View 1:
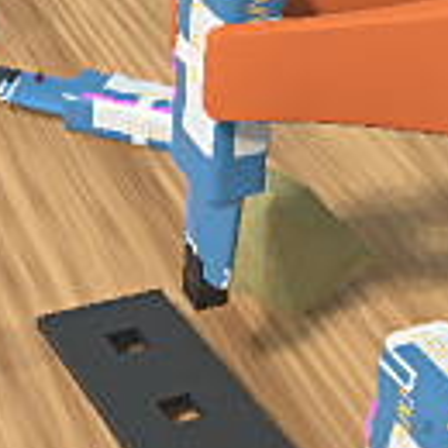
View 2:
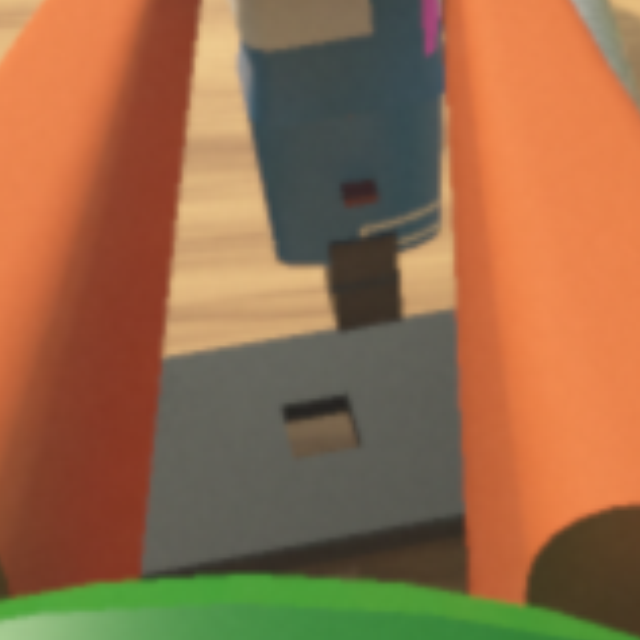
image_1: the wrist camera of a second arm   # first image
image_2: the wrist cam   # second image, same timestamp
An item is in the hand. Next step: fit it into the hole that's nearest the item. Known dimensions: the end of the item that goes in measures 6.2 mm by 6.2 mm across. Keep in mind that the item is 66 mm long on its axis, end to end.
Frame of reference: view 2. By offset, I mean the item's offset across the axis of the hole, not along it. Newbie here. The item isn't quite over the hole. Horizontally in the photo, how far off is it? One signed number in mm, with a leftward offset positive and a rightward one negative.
-4.3 mm

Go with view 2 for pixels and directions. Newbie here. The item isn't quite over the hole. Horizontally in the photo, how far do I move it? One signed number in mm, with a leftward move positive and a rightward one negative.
+4.3 mm

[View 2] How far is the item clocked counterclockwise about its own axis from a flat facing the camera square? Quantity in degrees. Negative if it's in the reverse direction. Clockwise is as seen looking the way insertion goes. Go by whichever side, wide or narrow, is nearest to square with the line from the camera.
7

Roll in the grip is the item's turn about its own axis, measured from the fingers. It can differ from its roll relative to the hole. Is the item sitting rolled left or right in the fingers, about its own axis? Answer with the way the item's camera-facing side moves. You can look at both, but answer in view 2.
right

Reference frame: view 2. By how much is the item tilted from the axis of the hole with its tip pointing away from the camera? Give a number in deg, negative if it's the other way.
0

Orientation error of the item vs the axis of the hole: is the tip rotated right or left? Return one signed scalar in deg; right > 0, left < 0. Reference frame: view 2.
4

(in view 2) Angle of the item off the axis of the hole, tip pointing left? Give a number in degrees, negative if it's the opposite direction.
-4

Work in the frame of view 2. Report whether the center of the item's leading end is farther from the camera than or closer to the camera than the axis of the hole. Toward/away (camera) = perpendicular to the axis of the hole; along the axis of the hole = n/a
closer
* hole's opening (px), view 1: (180, 408)
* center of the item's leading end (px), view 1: (204, 298)
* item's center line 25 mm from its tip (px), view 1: (215, 177)
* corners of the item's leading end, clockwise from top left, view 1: (181, 291), (212, 284), (228, 304), (196, 312)
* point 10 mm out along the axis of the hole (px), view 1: (183, 364)
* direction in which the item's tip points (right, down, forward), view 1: [-0.10, 0.72, 0.69]
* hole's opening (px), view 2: (321, 425)
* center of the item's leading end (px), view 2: (364, 304)
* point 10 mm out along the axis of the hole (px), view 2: (319, 353)
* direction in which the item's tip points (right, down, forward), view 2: [0.07, 0.86, 0.50]
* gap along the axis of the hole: 20.9 mm
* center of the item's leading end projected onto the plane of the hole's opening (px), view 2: (364, 461)
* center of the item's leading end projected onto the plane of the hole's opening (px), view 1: (198, 391)

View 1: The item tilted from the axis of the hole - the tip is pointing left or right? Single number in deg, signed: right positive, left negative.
-1
